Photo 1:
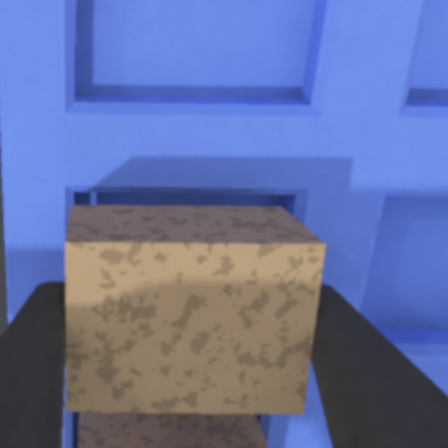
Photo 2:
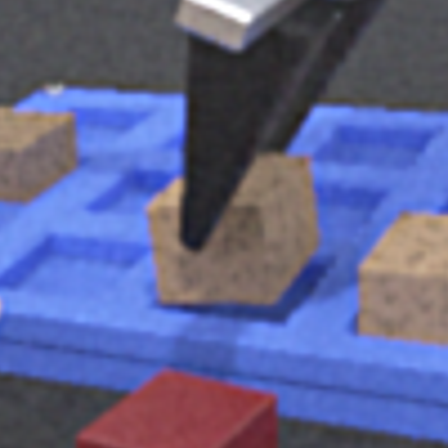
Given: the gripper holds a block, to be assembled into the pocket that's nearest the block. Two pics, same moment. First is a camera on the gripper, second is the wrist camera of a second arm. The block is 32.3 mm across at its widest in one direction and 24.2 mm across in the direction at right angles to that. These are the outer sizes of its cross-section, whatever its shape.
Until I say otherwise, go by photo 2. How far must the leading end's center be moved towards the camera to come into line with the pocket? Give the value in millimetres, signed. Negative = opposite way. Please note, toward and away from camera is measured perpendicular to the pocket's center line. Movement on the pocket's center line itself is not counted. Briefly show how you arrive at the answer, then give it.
Photo 2: leading end at (242, 273), pocket at (246, 281)
Photo 1: leading end at (171, 279), pocket at (179, 273)
Let g be the gap along the axis, d the offset away from photo 2's camera, and s the offset to the right in photo 2
s ≈ -0.7 mm
In photo 2 it looks 1.8 mm out along the axis: 0.92 g + 0.39 d = 1.8
In photo 1 it looks -1.5 mm across the axis (right is positive): 1.0 d + 0.02 s = -1.5
Solving: g = 2.6 mm, d = -1.5 mm
So: -1.5
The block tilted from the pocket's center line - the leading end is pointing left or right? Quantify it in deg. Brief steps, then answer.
Leading end at (242, 273)
10 mm back along its center line: (236, 227)
If it were straight, that would be at (241, 228)
The difference has a component of 5.0 px left
At about 4.91 px/mm, that's 5.0 / 4.91 = 1.0 mm
Its tail end leans asin(1.0 / 10) = 6° that way, so its leading end points right
So: right, 6°
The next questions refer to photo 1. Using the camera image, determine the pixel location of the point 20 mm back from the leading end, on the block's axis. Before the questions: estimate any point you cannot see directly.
(189, 330)
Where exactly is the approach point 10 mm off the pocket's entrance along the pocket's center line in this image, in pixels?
(187, 302)
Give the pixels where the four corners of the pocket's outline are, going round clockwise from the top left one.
(73, 194), (299, 197), (275, 345), (72, 342)
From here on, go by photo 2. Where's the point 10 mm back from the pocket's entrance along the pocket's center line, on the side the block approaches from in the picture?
(244, 237)
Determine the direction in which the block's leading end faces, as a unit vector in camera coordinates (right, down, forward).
[0.16, 0.94, 0.30]
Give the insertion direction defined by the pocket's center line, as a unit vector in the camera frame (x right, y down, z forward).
[0.07, 0.93, 0.35]
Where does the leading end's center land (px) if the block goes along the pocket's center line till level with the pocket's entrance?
(242, 284)
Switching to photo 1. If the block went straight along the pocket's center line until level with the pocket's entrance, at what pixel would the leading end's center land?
(169, 272)
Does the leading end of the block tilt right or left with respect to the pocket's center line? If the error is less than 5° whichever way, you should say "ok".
ok
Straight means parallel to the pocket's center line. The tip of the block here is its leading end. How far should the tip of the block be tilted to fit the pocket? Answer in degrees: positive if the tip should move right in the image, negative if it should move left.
+2°
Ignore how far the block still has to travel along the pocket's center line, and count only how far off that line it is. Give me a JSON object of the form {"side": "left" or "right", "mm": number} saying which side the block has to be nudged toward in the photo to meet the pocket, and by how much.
{"side": "right", "mm": 1.5}
